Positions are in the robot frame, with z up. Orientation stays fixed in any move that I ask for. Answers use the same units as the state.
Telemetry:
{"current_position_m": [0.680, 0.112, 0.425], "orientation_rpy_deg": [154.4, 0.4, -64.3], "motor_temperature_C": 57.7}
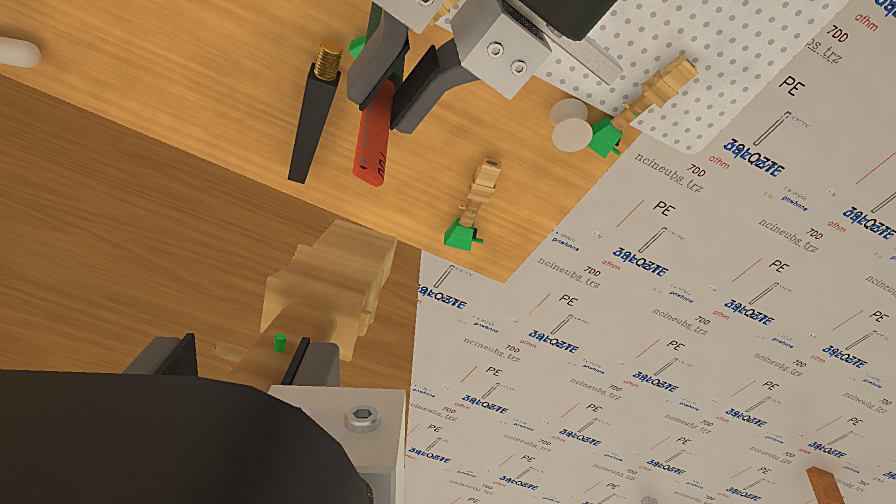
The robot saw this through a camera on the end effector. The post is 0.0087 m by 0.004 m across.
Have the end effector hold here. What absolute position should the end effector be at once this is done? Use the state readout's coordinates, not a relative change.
[0.680, 0.112, 0.425]
